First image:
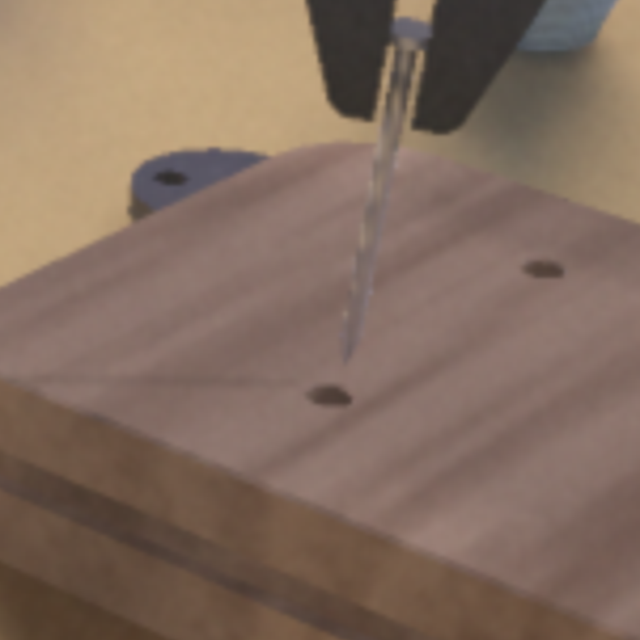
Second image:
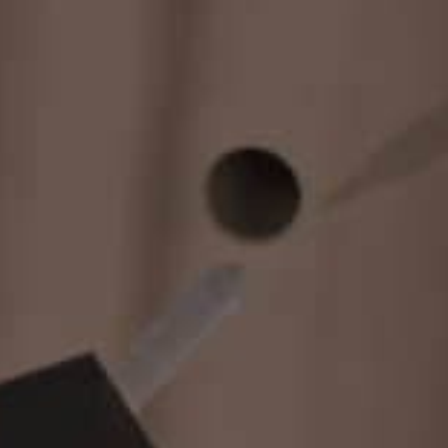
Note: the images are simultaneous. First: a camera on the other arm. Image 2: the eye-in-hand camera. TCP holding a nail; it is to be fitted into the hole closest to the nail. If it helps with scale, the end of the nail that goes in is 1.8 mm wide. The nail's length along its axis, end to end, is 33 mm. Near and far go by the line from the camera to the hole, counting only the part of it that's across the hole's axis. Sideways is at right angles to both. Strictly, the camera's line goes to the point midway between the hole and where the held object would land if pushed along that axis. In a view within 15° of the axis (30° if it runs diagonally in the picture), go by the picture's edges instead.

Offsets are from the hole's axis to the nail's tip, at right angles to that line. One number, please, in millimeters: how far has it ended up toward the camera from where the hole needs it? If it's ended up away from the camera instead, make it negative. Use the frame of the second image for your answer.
-2.1 mm
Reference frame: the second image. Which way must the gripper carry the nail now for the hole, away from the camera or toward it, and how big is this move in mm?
Toward the camera, 2.1 mm.
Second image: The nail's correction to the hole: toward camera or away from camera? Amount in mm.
Toward camera, 2.1 mm.
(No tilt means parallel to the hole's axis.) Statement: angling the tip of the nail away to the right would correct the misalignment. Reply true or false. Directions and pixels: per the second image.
false
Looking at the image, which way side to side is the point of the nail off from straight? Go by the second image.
Right
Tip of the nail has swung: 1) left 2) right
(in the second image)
2
